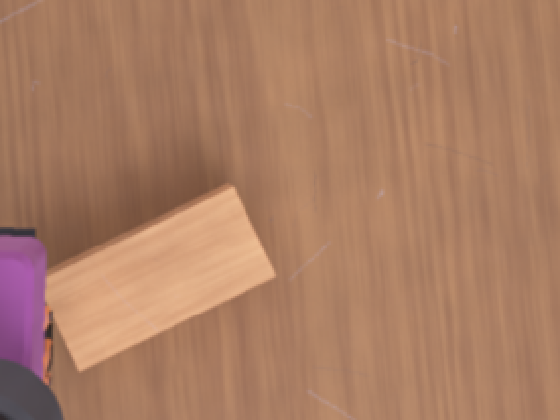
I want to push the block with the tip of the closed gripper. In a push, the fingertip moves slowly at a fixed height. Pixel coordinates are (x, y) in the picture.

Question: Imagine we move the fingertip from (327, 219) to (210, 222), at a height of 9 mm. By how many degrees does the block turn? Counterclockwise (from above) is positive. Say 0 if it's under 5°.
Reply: 9
